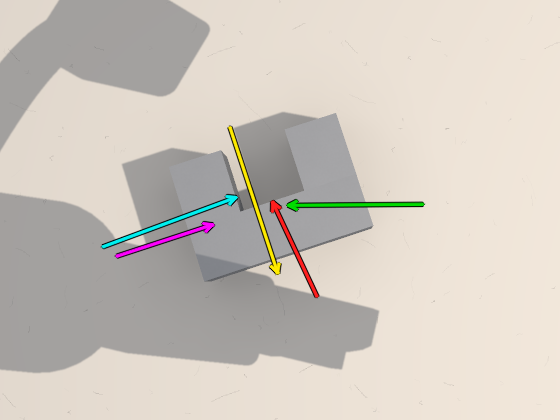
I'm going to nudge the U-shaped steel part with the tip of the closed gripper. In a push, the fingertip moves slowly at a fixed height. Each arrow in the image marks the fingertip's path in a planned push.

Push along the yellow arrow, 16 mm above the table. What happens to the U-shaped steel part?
It slides, and turns counterclockwise by about 45° (seen from above).
